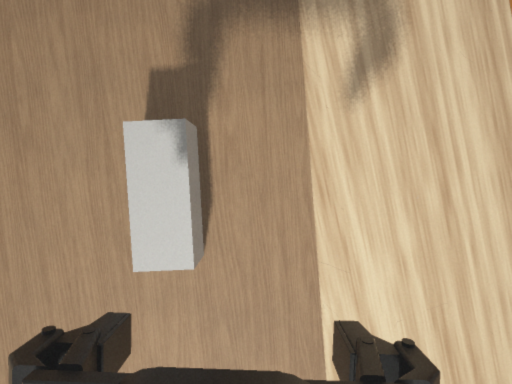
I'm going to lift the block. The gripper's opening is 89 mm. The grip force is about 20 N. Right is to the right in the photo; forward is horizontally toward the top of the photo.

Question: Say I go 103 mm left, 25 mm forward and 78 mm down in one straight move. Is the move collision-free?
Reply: No
